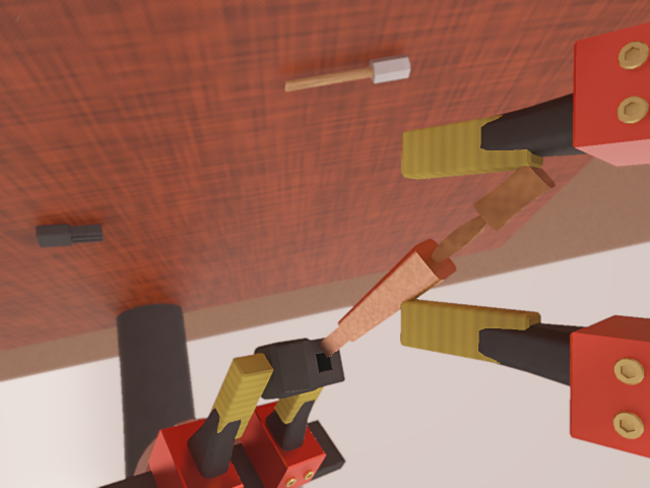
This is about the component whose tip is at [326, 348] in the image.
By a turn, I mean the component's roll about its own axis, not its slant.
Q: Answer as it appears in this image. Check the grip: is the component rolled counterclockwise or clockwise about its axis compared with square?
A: Counterclockwise
